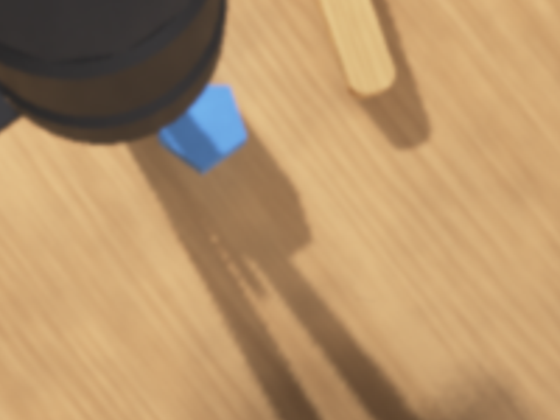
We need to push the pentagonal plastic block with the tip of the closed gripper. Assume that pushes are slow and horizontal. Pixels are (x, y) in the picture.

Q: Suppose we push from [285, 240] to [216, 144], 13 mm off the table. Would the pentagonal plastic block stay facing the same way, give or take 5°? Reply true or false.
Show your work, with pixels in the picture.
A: In the picture, it goes mostly up.
The center of mass is at [202, 127].
The push's line passes through the center of mass.
Pushing up, through the center of mass, slides it with almost no turn.
Answer: true
